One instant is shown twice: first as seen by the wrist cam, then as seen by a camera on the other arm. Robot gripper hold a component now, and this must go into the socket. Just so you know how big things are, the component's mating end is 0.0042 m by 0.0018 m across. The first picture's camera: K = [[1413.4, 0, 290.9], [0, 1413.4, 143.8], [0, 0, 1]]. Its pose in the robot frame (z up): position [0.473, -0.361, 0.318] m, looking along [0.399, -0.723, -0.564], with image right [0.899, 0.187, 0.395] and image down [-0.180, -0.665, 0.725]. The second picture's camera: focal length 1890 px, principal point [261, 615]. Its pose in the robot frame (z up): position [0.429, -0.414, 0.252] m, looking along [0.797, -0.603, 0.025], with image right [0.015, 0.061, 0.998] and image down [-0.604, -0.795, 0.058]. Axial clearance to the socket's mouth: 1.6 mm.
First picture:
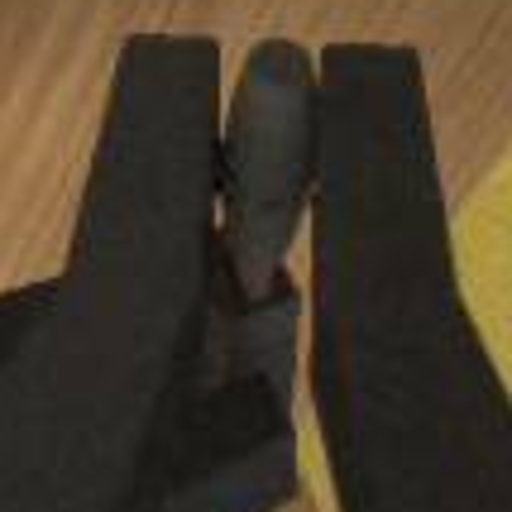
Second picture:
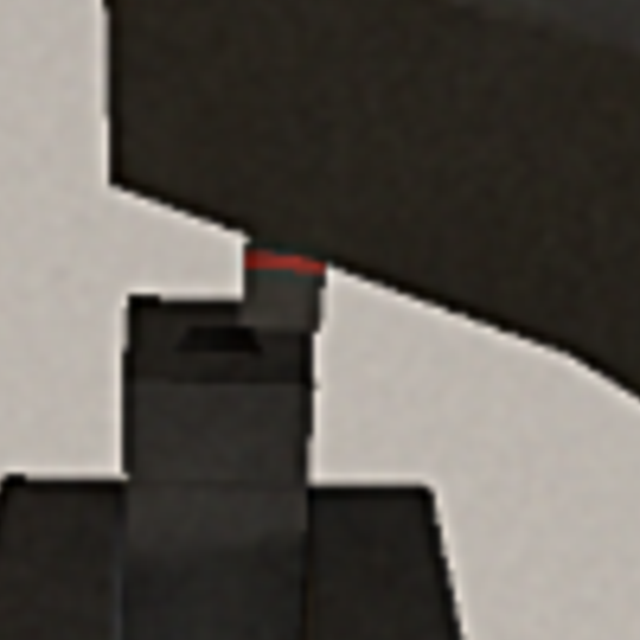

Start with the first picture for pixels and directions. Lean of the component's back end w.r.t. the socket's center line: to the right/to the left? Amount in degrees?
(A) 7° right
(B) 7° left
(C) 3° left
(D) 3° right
D
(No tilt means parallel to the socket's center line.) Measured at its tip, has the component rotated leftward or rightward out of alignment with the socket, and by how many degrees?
Leftward, 3°
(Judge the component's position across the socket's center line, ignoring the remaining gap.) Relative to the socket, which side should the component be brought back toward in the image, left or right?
Left
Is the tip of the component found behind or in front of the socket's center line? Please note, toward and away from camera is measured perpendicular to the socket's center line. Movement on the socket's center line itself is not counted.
In front
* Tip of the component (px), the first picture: [253, 284]
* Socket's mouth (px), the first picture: [241, 266]
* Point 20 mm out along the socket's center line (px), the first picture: [245, 121]
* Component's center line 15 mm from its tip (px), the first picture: [265, 179]
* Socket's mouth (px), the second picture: [219, 339]
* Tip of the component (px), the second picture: [280, 320]
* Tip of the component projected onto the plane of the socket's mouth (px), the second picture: [279, 343]
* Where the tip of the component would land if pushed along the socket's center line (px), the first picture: [253, 294]
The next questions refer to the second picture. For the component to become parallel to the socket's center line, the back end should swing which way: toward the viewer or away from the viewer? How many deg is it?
2° toward
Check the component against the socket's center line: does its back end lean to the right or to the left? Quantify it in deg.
1° right
